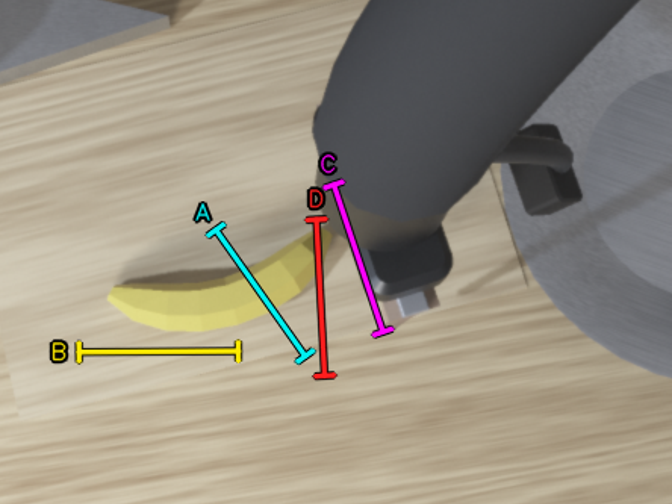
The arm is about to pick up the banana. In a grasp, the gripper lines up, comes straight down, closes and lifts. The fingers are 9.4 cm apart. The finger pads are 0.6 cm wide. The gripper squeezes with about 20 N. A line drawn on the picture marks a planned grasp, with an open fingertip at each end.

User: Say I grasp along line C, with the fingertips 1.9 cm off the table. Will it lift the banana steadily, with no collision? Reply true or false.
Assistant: false
